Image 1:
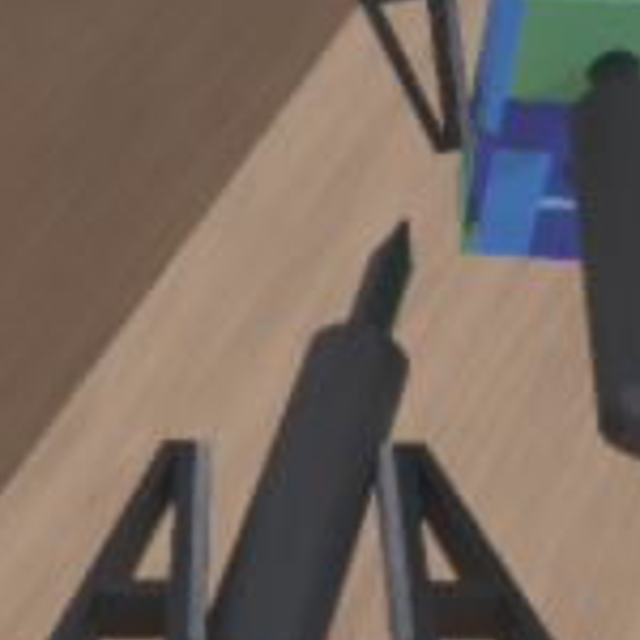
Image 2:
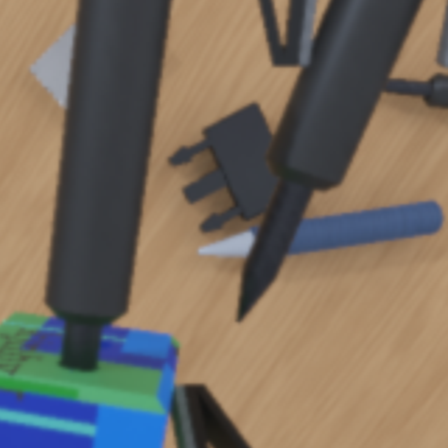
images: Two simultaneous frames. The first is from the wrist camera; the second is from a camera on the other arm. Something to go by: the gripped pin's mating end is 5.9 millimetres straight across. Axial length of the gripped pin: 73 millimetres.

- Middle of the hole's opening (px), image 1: (586, 171)
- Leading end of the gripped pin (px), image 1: (405, 220)
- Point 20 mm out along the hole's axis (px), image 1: (598, 280)
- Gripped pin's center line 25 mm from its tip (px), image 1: (360, 353)
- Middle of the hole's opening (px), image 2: (92, 343)
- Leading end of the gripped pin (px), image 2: (238, 322)
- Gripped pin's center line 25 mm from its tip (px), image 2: (299, 177)
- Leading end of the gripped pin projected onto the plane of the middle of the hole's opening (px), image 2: (231, 357)
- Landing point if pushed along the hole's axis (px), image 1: (406, 189)

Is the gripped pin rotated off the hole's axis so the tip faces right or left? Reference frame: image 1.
Right

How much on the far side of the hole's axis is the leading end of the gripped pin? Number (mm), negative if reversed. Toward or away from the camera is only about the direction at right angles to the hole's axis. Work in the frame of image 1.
+0.3

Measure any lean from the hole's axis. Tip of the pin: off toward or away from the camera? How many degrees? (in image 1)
Away, 4°

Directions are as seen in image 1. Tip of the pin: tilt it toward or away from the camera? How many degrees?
Toward, 4°

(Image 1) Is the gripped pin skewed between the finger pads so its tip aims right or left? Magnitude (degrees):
17° right

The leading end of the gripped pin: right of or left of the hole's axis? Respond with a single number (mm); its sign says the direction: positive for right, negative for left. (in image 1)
-23.9

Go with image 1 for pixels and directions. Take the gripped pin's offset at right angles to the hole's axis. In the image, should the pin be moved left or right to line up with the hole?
Right
